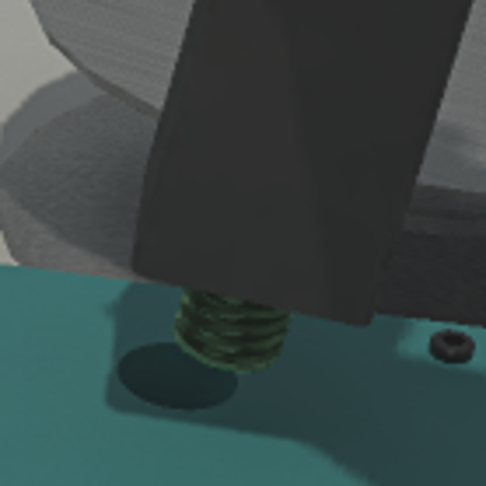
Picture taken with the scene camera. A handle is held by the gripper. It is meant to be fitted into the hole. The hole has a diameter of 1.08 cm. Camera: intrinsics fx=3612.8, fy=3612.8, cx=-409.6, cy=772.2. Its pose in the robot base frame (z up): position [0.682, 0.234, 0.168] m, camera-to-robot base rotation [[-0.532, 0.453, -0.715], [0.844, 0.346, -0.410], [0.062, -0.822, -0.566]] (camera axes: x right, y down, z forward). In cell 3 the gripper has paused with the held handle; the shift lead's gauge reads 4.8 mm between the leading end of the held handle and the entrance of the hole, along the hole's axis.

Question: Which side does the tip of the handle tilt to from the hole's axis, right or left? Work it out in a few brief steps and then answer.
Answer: Tip at (225, 343)
20 mm back along its center line: (285, 145)
If it were straight, that would be at (262, 144)
The difference has a component of 23.0 px right
At about 11.95 px/mm, that's 23.0 / 11.95 = 1.9 mm
Its back end leans asin(1.9 / 20) = 5° that way, so its tip points left
Answer: left
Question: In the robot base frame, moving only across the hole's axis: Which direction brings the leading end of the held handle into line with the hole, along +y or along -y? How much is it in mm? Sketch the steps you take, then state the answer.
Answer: Move right ≈ -3.6 mm, along [-0.33, 0.94, 0.00]
Move farther from the camera ≈ 1.1 mm, along [-0.94, -0.33, 0.09]
y: -3.6 × 0.94 + 1.1 × -0.33 = -3.7 mm
Answer: -y, 3.7 mm
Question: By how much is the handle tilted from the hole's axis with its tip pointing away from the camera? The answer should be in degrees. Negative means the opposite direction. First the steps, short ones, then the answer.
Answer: If it were straight, the handle would be seen about 58° from end-on
It's seen about 60° from end-on
Its back end leans 60 - 58 = 2° farther from the camera, so its tip points closer to the camera
Answer: -2
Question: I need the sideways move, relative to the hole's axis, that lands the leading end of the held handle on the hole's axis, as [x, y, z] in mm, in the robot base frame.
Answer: [0.1, -3.8, 0.1]
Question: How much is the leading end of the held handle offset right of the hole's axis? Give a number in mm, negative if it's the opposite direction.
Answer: 3.6
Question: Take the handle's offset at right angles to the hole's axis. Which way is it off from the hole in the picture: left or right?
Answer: Right
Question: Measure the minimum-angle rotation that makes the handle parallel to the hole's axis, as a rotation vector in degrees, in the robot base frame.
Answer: [5, 3, -1]
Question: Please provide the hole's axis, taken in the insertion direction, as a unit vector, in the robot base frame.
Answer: [-0.09, -0.04, -1.00]
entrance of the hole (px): (177, 376)
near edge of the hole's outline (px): (171, 408)
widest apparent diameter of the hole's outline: 121 px
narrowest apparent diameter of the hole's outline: 65 px
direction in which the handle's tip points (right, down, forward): [-0.15, 0.76, 0.63]
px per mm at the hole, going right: 11.3
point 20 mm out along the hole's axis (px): (212, 181)
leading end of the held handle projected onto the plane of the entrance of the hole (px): (216, 389)
